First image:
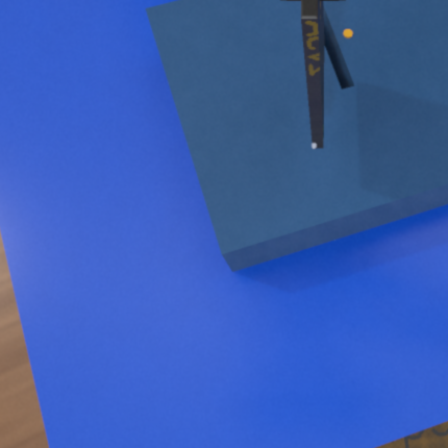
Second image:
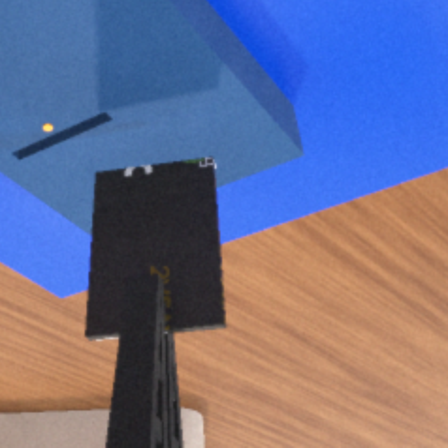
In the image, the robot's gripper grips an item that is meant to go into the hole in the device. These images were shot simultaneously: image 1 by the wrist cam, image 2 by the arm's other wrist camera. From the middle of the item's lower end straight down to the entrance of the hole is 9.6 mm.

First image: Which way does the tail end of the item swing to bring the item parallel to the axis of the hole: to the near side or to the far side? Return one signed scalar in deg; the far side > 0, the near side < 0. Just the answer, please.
-2

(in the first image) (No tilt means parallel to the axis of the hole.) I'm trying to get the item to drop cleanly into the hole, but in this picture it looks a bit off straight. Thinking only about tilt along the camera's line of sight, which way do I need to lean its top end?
Toward the camera

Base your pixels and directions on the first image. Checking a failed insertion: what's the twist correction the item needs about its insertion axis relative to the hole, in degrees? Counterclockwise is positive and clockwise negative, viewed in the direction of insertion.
19°

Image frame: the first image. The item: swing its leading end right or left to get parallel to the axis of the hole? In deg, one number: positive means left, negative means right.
3

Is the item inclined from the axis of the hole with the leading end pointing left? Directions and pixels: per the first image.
no

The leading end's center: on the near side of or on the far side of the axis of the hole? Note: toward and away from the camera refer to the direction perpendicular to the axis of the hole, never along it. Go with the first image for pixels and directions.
near side

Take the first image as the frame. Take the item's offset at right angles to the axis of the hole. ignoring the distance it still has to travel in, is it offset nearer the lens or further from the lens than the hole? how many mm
nearer the lens, 19.6 mm

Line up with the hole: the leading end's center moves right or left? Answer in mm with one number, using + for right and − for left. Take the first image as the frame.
1.8

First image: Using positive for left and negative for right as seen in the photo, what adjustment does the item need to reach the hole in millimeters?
-1.8 mm
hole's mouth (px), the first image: [329, 39]
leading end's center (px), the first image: [318, 92]
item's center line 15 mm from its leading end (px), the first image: [315, 35]
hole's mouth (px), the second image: [60, 136]
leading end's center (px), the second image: [154, 166]
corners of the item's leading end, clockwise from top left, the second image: [95, 171], [212, 155], [214, 161], [98, 176]
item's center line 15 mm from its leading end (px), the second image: [154, 237]
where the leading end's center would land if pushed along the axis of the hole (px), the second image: [153, 127]
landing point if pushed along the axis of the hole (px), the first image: [318, 119]
